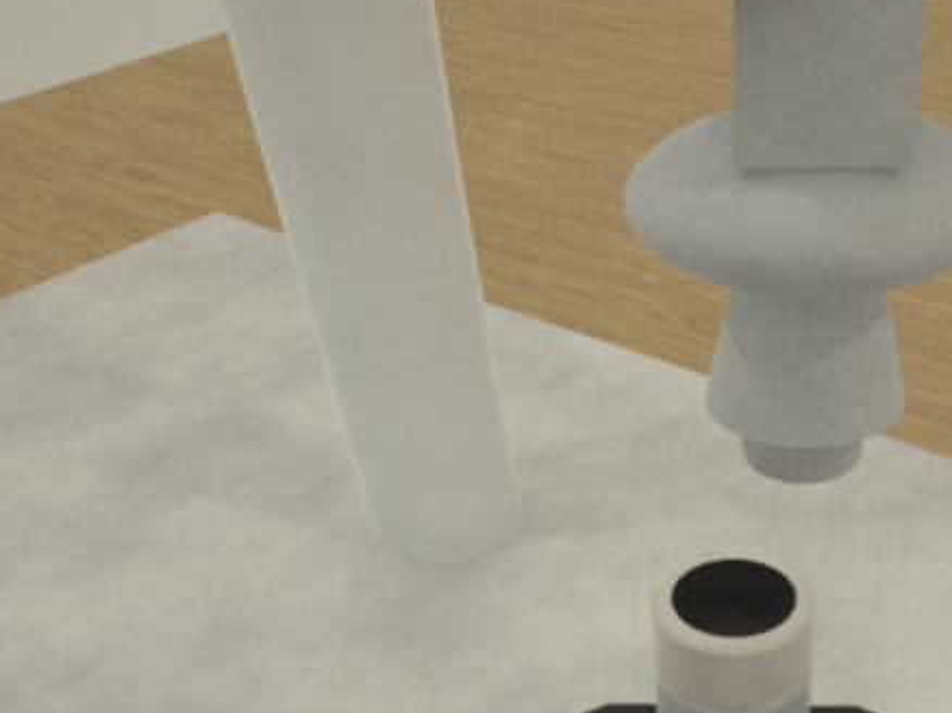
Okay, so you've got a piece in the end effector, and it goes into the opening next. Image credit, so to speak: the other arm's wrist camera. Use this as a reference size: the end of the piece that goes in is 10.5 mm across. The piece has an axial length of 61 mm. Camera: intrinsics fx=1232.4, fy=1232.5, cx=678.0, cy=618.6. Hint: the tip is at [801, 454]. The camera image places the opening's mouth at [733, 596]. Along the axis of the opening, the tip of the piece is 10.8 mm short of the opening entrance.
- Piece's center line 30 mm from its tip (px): [816, 92]
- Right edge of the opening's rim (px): [797, 598]
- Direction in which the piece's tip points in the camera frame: [0.02, 0.79, 0.61]
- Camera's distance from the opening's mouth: 11.0 cm
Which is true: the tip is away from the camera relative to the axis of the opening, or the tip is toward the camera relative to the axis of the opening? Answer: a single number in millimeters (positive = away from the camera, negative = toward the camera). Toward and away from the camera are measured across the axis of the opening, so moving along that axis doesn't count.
6.7
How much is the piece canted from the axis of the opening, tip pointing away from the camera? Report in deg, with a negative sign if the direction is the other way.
-2.4
